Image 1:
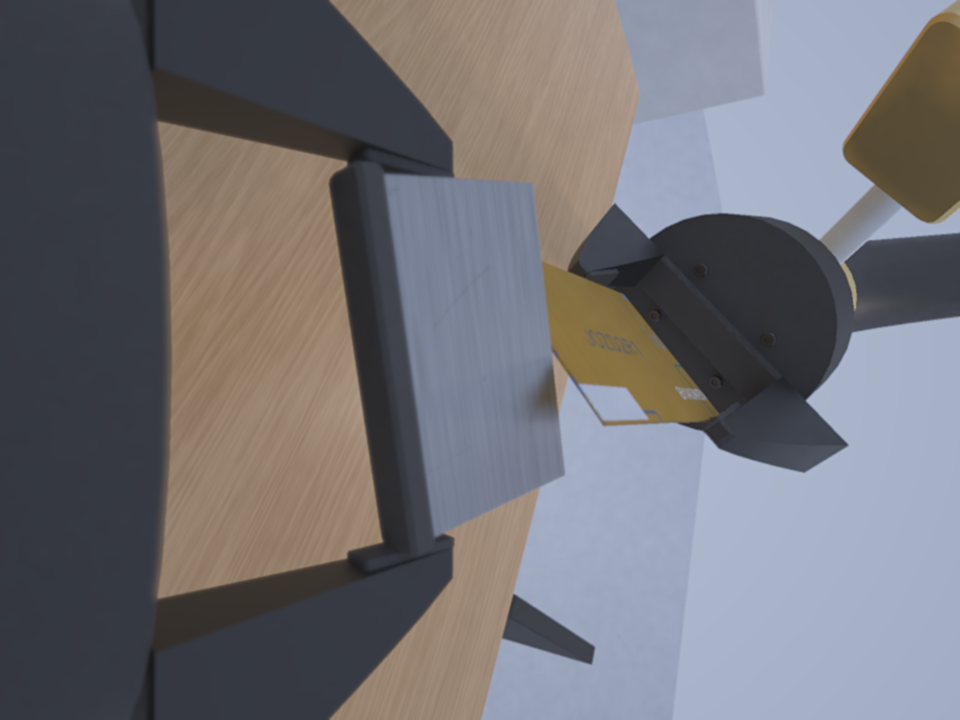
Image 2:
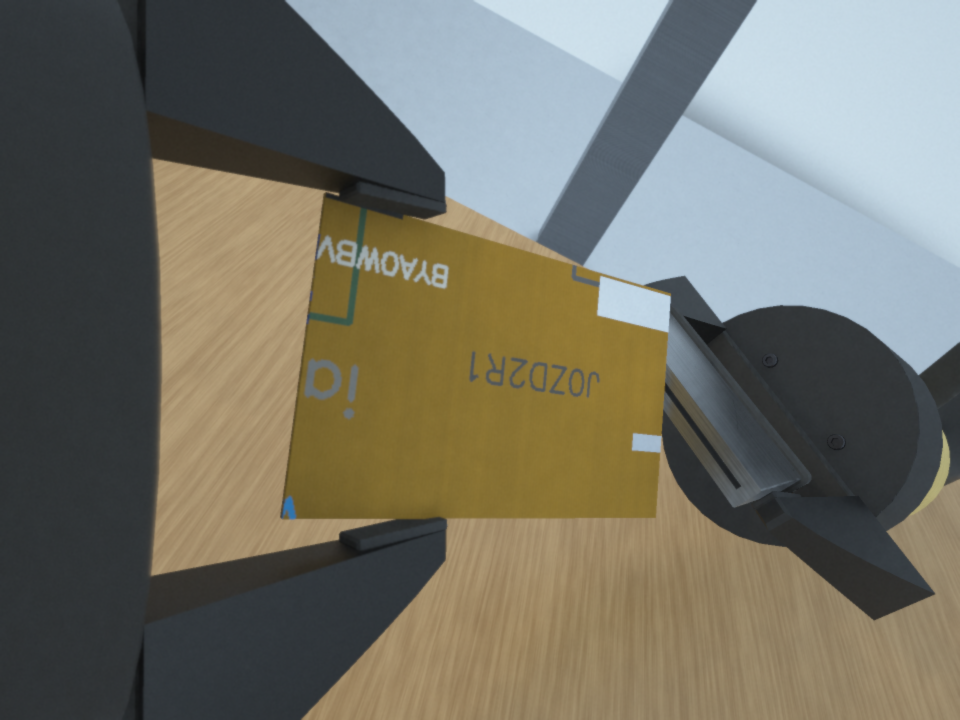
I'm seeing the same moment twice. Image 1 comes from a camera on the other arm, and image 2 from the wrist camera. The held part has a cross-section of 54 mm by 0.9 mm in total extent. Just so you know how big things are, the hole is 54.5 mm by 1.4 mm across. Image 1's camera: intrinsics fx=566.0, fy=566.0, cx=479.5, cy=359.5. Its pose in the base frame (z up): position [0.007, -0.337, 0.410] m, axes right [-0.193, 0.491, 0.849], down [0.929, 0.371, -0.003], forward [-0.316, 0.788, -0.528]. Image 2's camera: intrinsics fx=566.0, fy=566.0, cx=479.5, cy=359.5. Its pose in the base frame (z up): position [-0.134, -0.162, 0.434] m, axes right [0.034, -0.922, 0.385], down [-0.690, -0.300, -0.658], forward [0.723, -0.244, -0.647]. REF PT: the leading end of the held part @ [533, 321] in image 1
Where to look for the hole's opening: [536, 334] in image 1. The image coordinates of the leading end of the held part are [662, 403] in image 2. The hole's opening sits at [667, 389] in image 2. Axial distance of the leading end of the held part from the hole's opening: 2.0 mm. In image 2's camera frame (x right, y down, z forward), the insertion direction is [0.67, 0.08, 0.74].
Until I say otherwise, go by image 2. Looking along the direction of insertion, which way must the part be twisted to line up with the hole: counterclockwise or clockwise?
counterclockwise
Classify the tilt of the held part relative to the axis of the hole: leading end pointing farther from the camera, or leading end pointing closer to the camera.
Closer
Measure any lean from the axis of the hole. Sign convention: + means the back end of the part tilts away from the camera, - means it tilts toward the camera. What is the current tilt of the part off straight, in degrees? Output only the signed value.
+17
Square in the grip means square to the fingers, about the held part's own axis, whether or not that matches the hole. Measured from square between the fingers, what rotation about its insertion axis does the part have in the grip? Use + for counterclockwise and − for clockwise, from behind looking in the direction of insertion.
2°
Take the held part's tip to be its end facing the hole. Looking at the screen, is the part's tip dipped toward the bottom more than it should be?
Yes
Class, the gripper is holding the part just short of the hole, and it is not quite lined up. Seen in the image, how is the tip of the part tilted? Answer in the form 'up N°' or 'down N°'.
down 3°
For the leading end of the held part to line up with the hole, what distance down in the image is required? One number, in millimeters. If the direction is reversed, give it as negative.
-3
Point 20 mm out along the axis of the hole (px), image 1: [593, 322]
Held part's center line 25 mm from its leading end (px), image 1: [586, 334]
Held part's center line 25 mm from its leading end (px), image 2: [584, 391]
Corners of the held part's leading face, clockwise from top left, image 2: [668, 299], [671, 299], [656, 511], [653, 511]
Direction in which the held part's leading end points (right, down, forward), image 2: [0.85, 0.14, 0.51]
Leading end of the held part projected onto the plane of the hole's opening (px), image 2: [666, 403]
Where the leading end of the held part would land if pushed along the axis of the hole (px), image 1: [526, 322]
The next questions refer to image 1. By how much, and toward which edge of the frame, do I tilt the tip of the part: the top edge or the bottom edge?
12° toward the bottom edge
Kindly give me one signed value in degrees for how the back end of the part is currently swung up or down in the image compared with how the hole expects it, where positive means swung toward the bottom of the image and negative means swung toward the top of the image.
+12°
